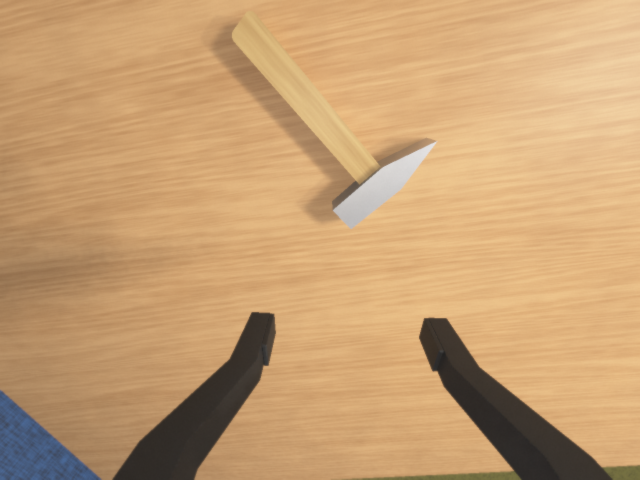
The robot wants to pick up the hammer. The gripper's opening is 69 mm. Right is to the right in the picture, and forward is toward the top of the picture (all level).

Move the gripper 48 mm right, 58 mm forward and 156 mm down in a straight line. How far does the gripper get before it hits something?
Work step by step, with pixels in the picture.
Path of the gripper's tip: [347, 325] to [391, 149]
Height above the table: 167 mm to 11 mm
After 164 mm, a finger hits the hammer at [351, 146].
Answer: About 164 mm
